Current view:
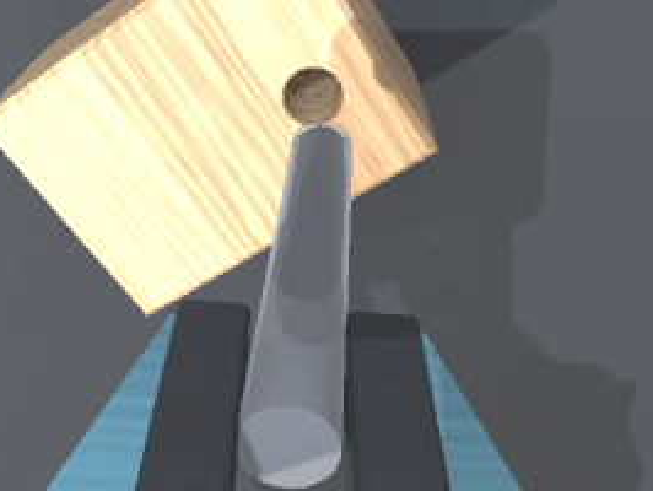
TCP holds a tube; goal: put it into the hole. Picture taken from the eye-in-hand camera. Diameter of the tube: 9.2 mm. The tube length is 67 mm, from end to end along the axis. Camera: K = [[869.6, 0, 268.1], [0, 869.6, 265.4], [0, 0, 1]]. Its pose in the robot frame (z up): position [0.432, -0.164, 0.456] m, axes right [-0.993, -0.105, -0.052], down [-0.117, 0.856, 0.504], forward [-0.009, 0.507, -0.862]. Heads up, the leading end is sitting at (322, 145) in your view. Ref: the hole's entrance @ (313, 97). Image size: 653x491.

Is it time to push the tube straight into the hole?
Not yet. Tilt the tube's tail end 3° right, pivoting on its leading end. Move the tube 1 mm left and 2 mm towards the camera. Then guide it straight in.
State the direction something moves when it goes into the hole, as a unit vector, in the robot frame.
[0.00, 0.00, -1.00]
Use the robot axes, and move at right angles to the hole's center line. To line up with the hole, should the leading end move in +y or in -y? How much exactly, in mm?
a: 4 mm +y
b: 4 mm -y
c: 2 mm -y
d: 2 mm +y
c
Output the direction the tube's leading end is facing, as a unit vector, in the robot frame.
[-0.05, 0.00, -1.00]
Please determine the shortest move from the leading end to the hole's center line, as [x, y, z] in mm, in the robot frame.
[1.7, -1.5, 0.0]
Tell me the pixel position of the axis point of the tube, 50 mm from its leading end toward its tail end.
(300, 332)
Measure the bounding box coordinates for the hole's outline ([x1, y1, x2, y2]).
[283, 68, 343, 126]
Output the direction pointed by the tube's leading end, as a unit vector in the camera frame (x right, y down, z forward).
[0.10, -0.50, 0.86]
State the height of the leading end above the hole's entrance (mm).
17 mm
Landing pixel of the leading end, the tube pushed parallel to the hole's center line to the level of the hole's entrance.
(322, 107)
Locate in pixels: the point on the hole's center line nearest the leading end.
(312, 135)
